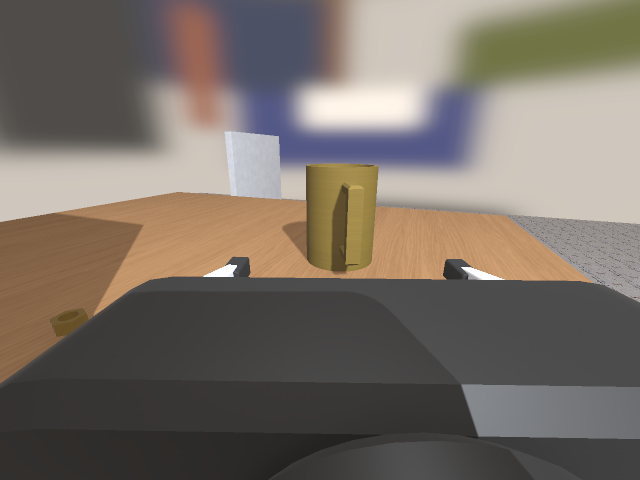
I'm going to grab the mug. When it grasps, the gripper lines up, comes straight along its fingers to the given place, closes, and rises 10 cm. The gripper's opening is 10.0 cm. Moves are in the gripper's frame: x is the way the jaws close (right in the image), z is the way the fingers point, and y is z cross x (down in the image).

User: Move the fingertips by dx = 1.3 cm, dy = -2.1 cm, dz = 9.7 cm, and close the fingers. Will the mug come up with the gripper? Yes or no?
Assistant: Yes

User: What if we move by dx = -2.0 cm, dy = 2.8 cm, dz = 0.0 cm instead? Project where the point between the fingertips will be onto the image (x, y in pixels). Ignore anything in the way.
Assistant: (308, 312)

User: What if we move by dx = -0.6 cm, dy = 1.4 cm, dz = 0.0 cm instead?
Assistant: (334, 290)

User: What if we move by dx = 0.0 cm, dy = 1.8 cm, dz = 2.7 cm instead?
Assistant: (341, 273)
